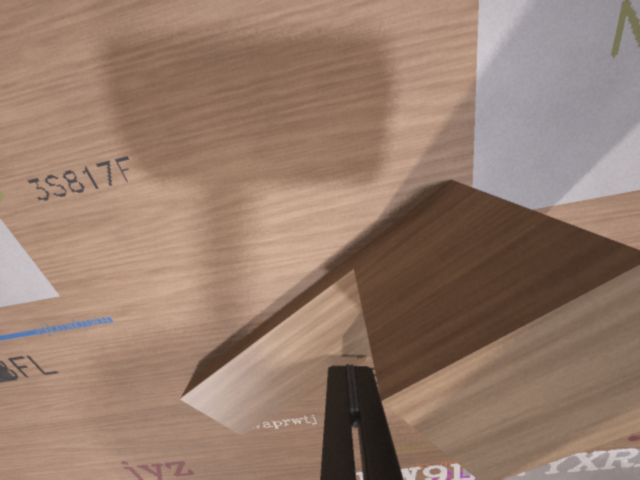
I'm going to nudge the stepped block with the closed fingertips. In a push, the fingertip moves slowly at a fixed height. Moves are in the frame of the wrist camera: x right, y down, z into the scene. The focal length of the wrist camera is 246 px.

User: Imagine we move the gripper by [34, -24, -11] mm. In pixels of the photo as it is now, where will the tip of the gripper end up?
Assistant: [452, 320]

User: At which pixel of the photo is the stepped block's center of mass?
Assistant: [393, 324]

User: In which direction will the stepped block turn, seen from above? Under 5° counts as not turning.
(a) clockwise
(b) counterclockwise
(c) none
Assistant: b

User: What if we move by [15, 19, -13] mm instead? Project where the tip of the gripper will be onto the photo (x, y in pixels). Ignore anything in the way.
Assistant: [398, 452]

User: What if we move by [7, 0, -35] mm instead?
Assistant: [392, 449]

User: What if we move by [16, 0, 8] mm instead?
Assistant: [385, 363]
